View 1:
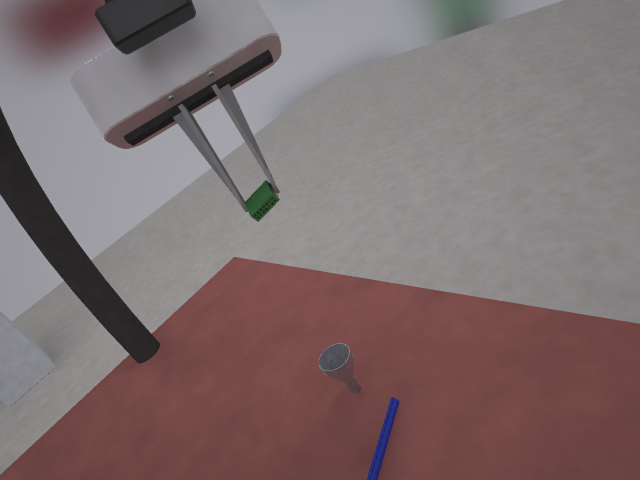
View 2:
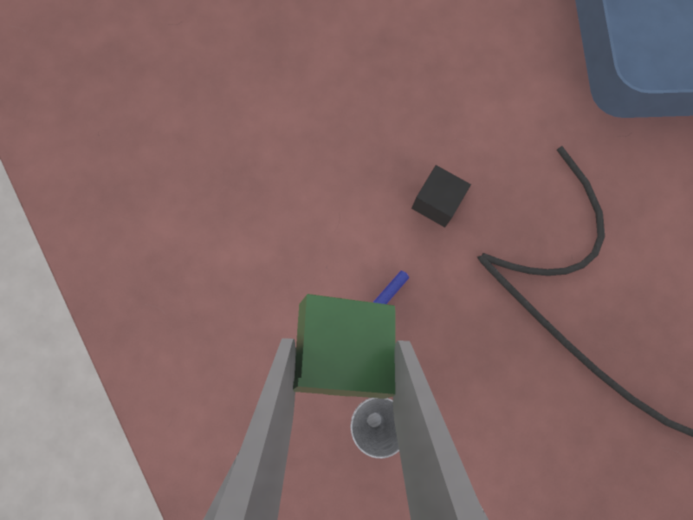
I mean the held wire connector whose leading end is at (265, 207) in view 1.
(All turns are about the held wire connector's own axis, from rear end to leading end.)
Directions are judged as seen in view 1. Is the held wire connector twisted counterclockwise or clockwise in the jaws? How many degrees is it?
16.8° counterclockwise
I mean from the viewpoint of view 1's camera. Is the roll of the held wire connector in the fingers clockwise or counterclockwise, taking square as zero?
Counterclockwise
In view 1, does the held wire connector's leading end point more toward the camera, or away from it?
Toward
